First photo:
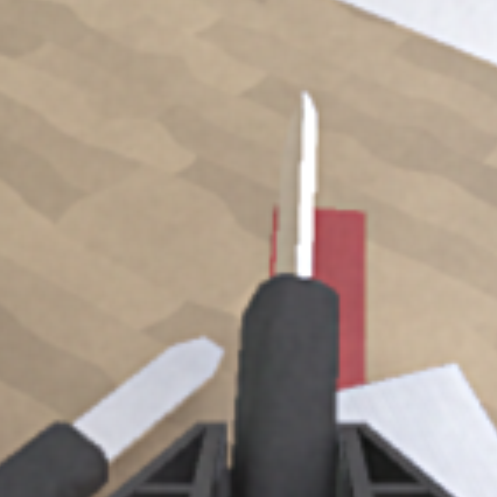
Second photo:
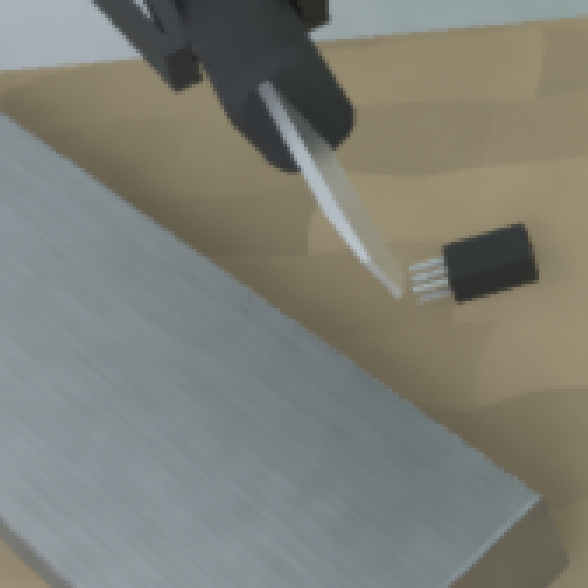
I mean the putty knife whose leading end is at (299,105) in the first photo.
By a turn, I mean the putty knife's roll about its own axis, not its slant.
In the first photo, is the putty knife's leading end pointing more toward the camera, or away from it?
Away
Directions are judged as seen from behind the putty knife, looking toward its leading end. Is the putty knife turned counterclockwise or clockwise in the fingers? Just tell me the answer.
Clockwise
